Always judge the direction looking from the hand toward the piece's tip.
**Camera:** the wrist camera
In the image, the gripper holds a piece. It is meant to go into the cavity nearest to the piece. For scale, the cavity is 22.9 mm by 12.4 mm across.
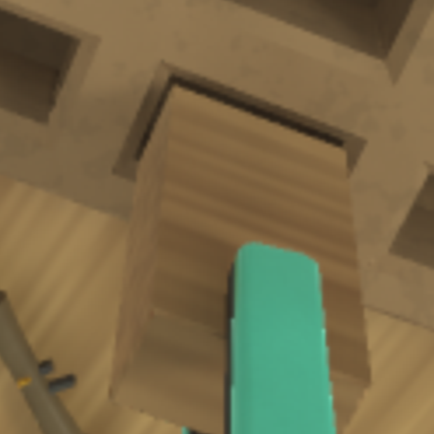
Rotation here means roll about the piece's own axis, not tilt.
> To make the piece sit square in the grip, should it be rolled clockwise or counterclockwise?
Counterclockwise
